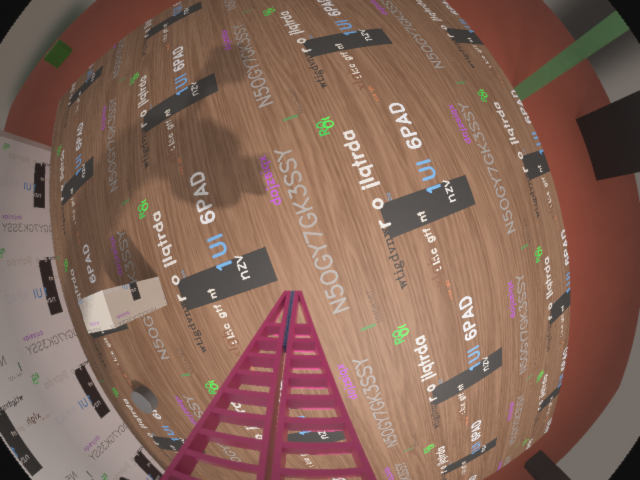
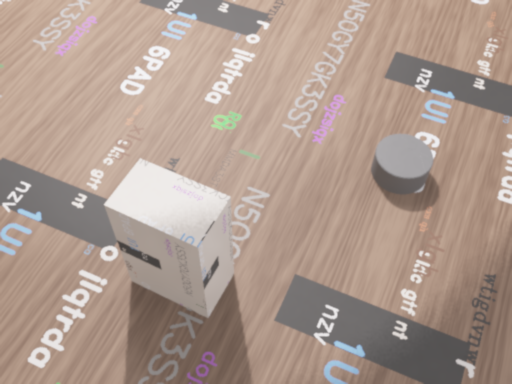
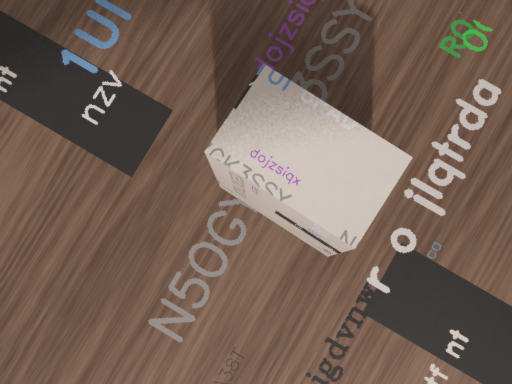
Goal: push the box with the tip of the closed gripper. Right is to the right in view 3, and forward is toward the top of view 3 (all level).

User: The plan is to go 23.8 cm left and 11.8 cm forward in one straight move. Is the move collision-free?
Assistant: Yes
